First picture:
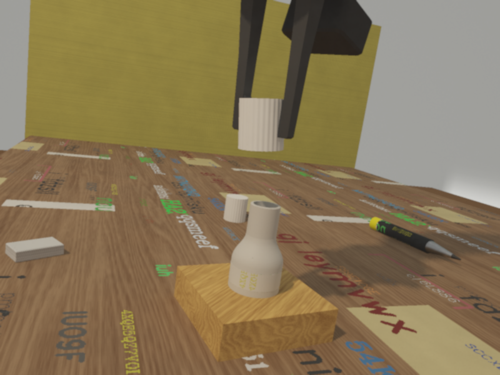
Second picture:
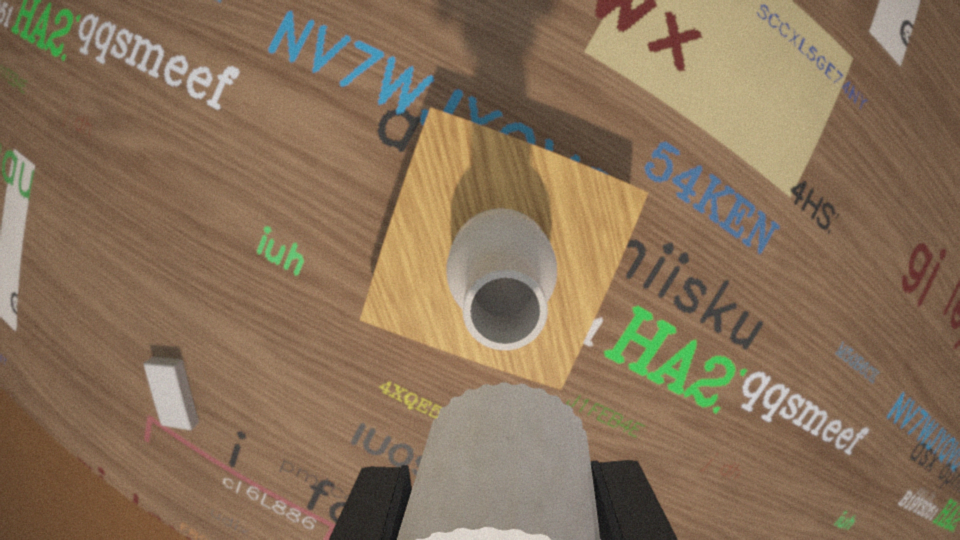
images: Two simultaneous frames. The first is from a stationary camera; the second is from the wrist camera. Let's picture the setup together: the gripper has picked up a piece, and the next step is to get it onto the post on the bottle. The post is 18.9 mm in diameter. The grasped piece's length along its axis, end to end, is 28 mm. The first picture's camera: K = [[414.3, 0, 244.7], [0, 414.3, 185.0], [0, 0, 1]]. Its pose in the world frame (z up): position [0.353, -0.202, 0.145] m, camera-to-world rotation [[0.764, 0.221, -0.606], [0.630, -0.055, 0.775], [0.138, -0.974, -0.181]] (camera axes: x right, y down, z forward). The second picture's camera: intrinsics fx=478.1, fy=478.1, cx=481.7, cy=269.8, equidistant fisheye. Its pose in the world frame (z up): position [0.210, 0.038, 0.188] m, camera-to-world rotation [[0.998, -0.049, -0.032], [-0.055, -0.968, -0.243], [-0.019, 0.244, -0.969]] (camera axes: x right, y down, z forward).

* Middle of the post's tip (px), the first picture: [265, 204]
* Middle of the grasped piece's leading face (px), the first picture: [260, 148]
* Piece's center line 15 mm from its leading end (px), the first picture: [261, 122]
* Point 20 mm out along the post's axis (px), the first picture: [270, 172]
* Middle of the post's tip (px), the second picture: [505, 311]
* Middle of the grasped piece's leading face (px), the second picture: [507, 448]
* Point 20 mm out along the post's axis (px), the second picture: [508, 347]
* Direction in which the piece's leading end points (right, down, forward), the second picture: [0.09, -0.33, 0.94]
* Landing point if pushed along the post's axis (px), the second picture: [503, 361]
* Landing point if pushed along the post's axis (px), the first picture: [252, 205]

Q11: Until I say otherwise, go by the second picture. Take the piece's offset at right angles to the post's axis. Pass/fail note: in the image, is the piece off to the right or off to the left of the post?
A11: Off to the left

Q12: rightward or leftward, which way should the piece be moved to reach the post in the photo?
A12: rightward

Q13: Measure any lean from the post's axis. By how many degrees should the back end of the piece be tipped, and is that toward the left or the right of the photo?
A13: 5°, toward the right.

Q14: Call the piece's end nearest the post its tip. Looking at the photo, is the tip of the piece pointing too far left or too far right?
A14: It's pointing too far right.

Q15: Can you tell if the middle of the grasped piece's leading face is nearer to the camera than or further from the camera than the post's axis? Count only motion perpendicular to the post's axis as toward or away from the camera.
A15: Further

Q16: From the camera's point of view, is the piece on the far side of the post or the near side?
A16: The far side

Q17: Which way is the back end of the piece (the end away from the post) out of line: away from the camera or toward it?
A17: Away from the camera

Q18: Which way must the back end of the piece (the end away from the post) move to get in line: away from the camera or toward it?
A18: Toward it

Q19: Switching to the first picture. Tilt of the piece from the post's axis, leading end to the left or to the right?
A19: Right

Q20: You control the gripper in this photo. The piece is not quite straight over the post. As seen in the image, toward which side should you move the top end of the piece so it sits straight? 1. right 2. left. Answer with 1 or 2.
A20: 1
